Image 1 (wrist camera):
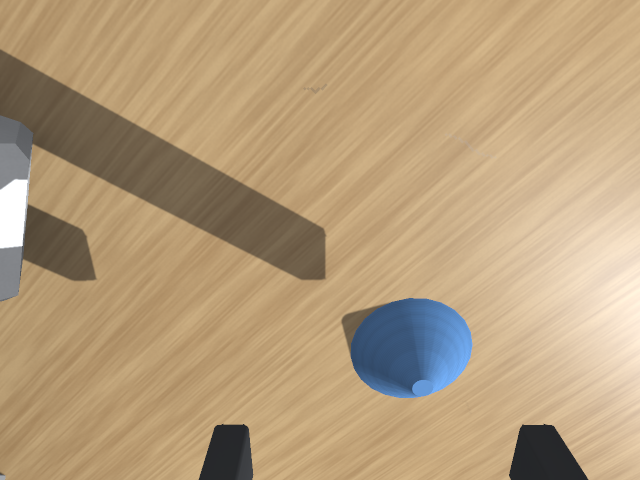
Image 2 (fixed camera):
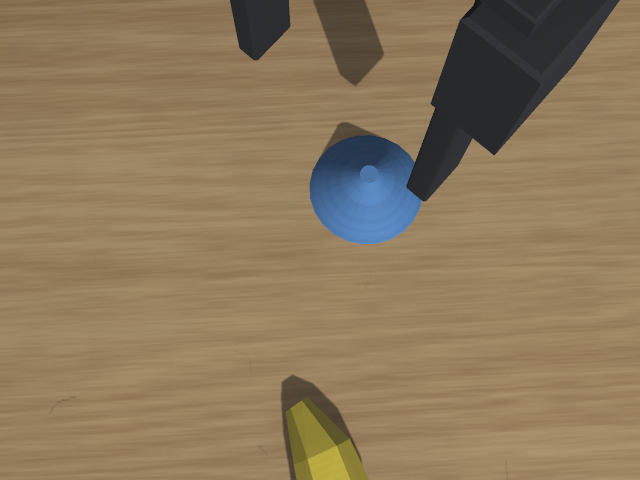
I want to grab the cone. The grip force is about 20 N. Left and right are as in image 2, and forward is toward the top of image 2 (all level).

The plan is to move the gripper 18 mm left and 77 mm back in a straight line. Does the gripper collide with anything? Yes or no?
No
